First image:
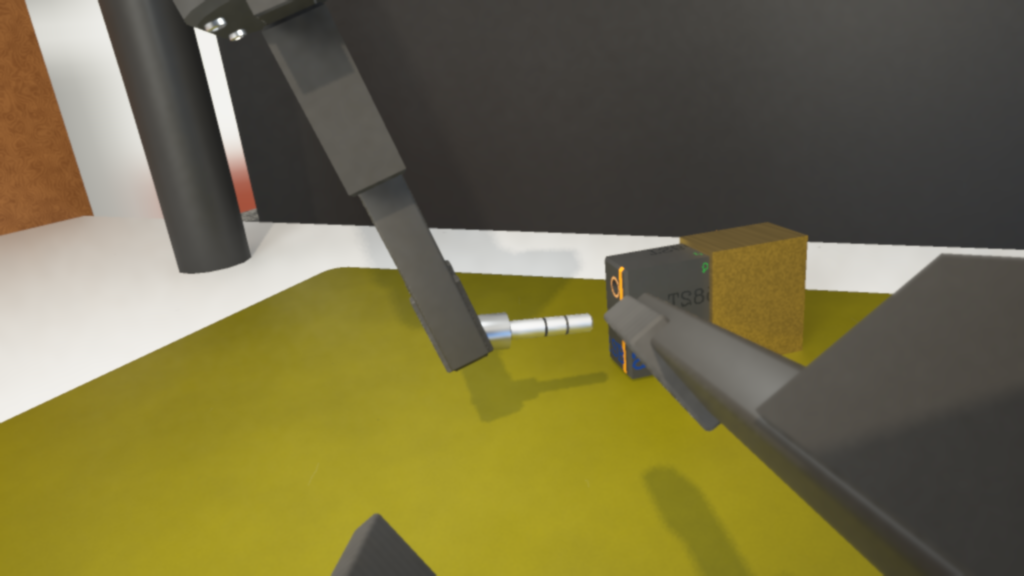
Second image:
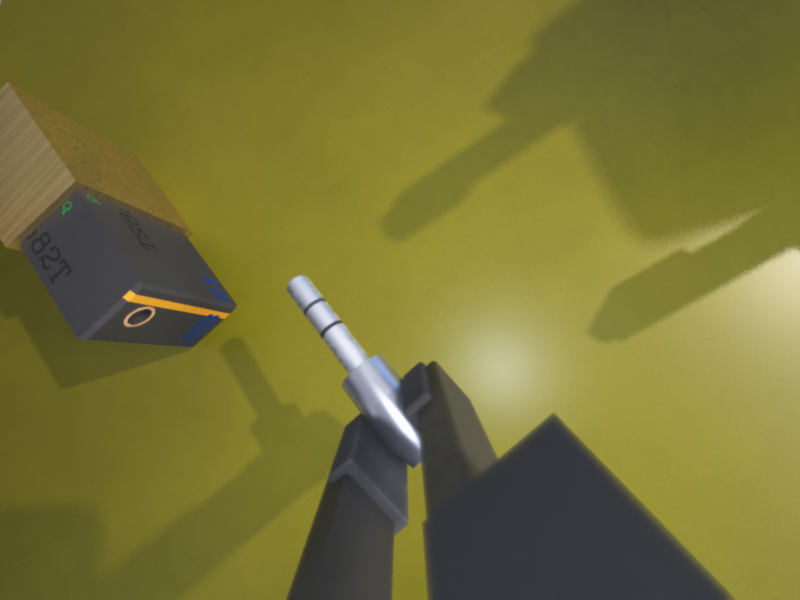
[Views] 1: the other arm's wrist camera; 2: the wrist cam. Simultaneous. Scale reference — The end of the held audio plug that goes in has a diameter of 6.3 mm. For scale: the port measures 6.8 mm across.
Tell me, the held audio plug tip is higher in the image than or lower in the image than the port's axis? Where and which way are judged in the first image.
Lower
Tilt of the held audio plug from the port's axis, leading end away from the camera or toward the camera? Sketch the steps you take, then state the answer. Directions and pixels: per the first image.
If it were straight, the held audio plug would be seen about 73° from end-on
It's seen about 70° from end-on
Its rear end leans 73 - 70 = 3° toward the camera, so its leading end points away from the camera
=> Away
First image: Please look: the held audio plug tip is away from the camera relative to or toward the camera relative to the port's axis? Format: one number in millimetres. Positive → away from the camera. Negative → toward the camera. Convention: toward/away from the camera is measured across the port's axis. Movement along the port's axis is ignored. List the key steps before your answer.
The first image: leading end at (591, 322), port at (615, 287)
The second image: leading end at (295, 281), port at (139, 316)
Let g be the gap along the axis, d the offset away from the first image's camera, and s the offset downward in the first image
s ≈ 11.5 mm
In the first image it looks 10.3 mm out along the axis: 0.94 g + 0.34 d - 0.01 s = 10.3
In the second image it looks 34.6 mm across the axis (right is positive): -0.61 d + 0.79 s = 34.6
Solving: g = 26.2 mm, d = -41.8 mm
=> -41.8
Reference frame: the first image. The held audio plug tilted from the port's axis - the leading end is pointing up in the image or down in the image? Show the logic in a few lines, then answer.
Leading end at (591, 322)
30 mm back along its center line: (506, 330)
If it were straight, that would be at (507, 338)
The difference has a component of 7.7 px up in the image
At about 2.98 px/mm, that's 7.7 / 2.98 = 2.6 mm
Its rear end leans asin(2.6 / 30) = 5° that way, so its leading end points down in the image
=> Down
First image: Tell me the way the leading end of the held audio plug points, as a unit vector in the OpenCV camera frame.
[0.97, -0.08, 0.22]
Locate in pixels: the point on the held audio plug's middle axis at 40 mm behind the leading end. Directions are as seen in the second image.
(388, 405)
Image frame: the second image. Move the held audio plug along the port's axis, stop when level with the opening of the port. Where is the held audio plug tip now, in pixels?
(239, 210)
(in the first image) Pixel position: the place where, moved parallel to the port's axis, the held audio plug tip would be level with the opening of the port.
(661, 309)
